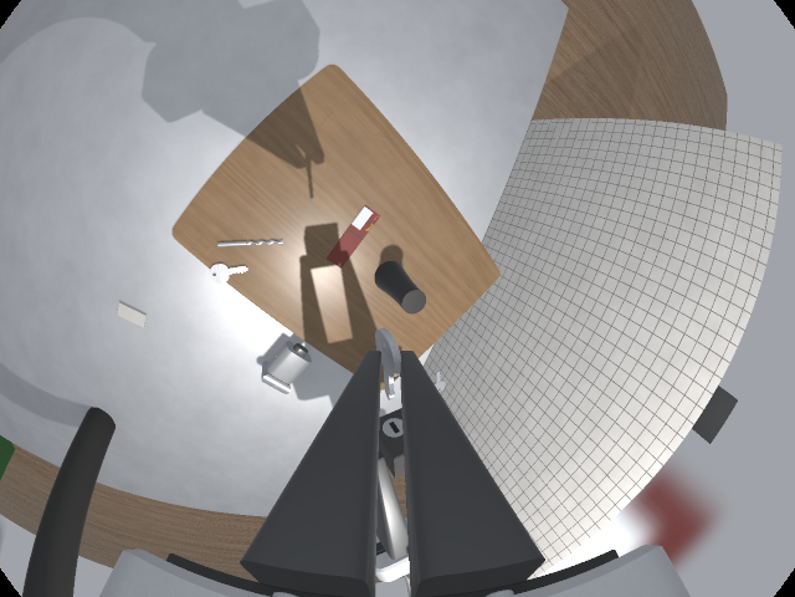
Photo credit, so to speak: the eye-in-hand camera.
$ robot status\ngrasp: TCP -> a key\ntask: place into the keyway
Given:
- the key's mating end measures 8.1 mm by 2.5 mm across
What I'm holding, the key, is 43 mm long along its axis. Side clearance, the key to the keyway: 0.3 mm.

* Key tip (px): (390, 398)
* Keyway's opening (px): (394, 427)
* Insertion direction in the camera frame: [0.03, 0.86, 0.51]
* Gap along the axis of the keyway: 26.7 mm
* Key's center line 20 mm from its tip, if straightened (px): (388, 371)
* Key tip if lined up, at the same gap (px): (392, 399)
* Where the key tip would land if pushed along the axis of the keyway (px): (392, 426)

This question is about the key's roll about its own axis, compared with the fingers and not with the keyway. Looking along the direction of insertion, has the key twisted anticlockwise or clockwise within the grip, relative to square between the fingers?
anticlockwise

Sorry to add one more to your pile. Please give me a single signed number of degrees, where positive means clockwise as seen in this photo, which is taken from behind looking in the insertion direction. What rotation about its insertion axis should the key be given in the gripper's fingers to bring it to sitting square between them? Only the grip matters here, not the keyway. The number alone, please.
25

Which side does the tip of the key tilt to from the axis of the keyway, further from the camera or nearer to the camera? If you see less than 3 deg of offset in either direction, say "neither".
neither

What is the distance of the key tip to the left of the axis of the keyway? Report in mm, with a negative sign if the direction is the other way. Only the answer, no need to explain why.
1.2

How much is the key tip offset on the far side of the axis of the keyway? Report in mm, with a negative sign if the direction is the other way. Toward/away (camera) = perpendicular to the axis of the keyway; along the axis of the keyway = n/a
0.9
